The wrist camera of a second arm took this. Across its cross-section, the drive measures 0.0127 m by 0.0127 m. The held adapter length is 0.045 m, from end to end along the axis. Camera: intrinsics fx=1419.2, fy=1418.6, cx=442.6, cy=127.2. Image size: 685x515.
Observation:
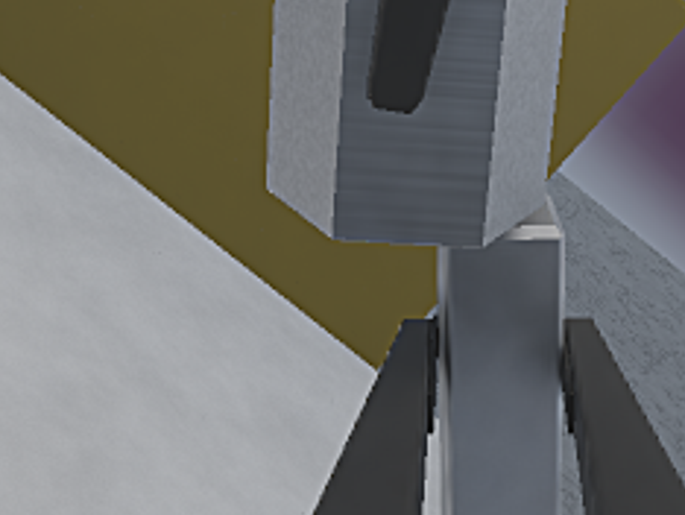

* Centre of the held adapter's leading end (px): (405, 199)
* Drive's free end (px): (498, 207)
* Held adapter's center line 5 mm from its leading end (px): (408, 154)
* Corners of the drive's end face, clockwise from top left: (445, 191), (541, 188), (555, 225), (452, 228)
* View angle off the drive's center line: 68.2°
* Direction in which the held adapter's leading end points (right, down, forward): [-0.08, 0.95, 0.30]
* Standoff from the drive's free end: 1 mm
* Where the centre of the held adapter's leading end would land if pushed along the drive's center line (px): (405, 212)

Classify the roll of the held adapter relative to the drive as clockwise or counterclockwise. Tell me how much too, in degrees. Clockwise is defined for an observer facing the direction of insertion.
Clockwise, 1.9°

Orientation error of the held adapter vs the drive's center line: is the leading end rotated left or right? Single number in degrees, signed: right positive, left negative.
-5.3

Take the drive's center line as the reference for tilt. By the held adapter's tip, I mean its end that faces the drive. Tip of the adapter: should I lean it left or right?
Right.

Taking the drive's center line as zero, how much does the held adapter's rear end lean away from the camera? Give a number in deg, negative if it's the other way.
0.8
